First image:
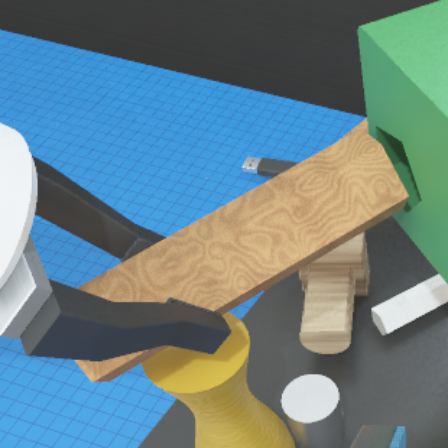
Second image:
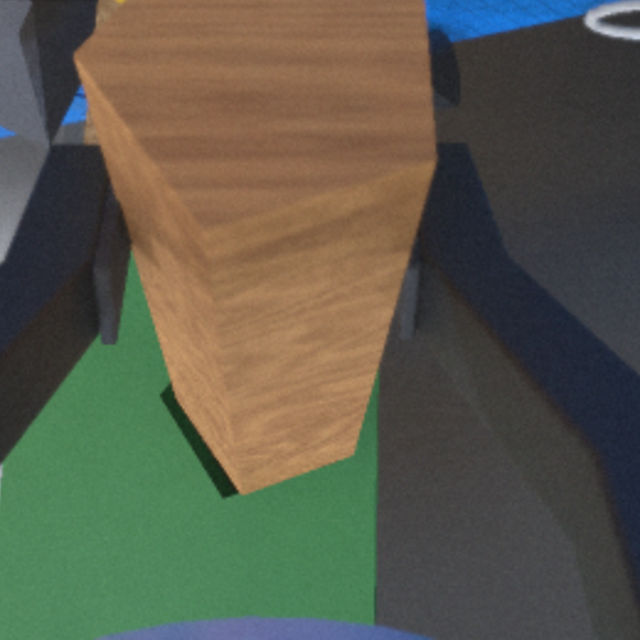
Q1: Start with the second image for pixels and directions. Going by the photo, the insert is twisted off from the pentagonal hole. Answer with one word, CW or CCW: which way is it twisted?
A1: CCW
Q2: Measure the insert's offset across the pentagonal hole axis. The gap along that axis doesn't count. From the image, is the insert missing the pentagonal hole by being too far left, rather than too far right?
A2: No
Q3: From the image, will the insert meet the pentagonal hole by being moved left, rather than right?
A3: Yes
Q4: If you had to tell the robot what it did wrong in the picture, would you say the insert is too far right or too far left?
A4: I'd say it's too far right.
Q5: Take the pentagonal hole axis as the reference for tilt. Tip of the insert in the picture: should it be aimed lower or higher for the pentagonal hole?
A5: higher
